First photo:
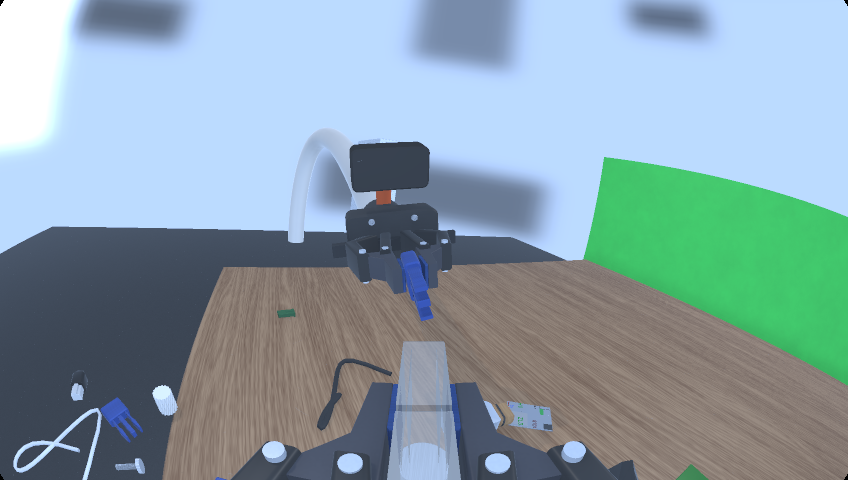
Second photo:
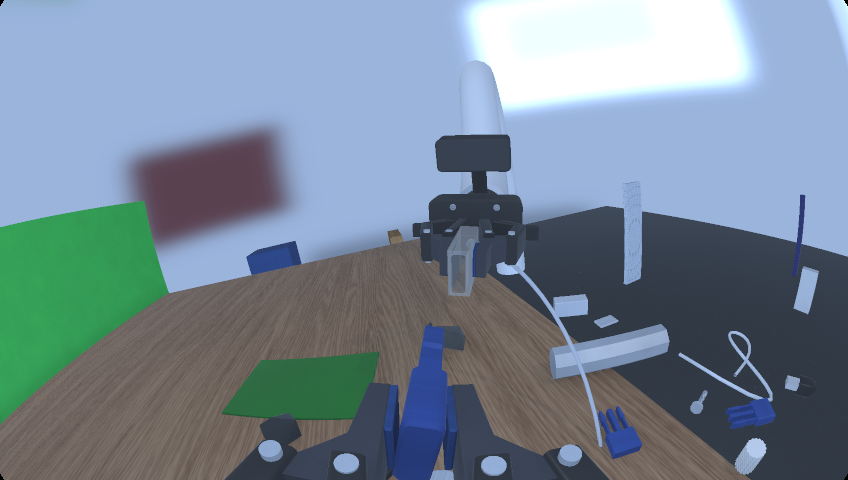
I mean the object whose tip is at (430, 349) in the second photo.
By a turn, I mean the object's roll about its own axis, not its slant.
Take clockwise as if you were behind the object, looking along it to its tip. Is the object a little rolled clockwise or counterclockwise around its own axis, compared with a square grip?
Clockwise

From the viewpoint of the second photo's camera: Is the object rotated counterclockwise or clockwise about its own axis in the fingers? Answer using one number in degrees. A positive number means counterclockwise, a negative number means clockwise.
-7

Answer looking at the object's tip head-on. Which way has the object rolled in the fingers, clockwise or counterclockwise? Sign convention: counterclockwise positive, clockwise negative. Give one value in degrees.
7

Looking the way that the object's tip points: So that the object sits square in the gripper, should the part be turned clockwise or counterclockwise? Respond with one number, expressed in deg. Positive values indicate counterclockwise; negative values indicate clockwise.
7

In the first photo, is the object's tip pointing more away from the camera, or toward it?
Toward
